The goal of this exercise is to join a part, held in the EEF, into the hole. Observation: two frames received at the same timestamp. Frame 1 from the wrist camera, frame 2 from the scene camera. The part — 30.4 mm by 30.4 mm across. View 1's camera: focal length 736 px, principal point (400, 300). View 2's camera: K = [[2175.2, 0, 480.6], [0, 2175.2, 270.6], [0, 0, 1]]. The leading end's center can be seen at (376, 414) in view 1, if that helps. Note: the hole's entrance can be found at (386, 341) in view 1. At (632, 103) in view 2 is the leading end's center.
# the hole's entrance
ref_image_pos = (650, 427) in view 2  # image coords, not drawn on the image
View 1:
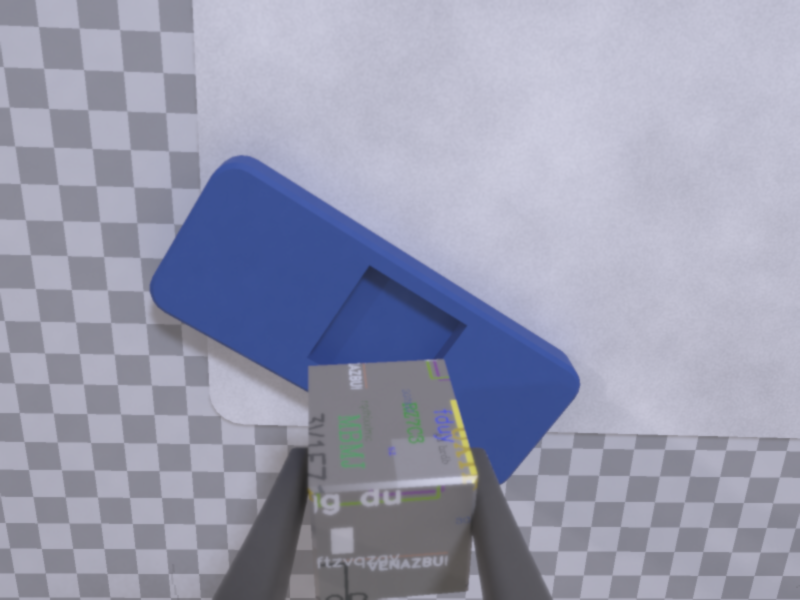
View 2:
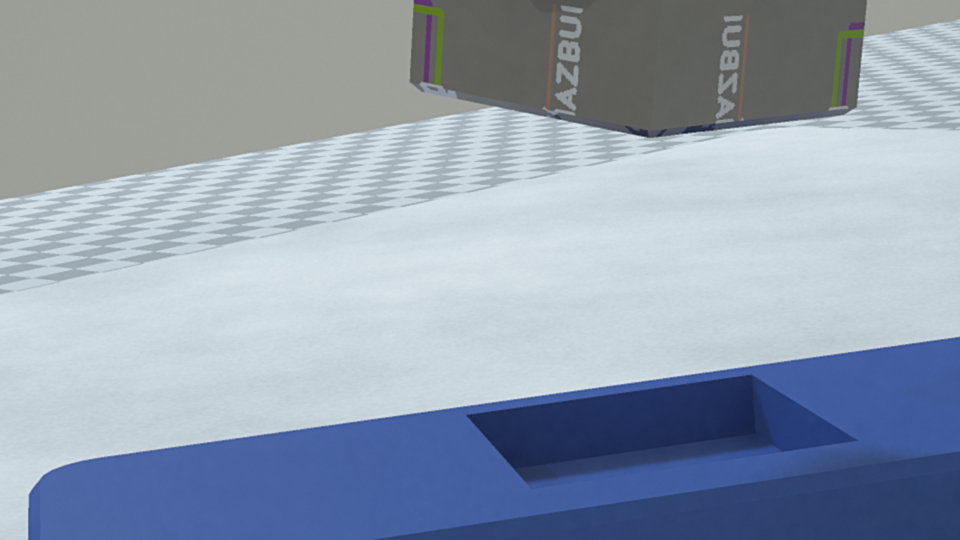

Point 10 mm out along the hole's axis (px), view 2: (642, 330)
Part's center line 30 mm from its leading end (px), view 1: (388, 507)
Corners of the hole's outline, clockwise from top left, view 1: (369, 265), (467, 325), (402, 412), (306, 357)
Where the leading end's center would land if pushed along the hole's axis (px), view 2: (660, 438)
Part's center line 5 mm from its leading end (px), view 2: (636, 51)

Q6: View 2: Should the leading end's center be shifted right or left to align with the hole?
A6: Left

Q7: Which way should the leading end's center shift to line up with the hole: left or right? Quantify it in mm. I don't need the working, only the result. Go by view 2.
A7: Left, 0.9 mm

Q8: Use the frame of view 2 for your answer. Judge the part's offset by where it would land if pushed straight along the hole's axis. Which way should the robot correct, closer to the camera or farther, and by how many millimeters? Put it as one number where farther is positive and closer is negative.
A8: +5.0 mm

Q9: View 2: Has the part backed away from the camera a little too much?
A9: No

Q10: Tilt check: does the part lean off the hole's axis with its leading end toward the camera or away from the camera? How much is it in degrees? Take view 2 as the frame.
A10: Away, 2 degrees
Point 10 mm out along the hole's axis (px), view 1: (387, 357)

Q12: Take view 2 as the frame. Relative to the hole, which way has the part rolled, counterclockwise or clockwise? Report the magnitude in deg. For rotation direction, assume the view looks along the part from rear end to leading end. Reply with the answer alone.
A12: Counterclockwise, 34 degrees
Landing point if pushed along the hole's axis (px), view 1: (375, 355)

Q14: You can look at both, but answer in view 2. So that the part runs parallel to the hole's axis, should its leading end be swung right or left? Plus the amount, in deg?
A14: Right, 9 degrees
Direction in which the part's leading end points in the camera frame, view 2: [-0.06, 0.97, 0.22]

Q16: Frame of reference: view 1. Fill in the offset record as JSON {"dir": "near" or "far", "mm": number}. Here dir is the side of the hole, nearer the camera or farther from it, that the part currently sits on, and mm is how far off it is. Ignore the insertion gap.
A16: {"dir": "far", "mm": 3.9}

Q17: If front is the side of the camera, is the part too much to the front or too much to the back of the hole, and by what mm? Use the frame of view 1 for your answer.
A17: Too much to the back, 3.9 mm.
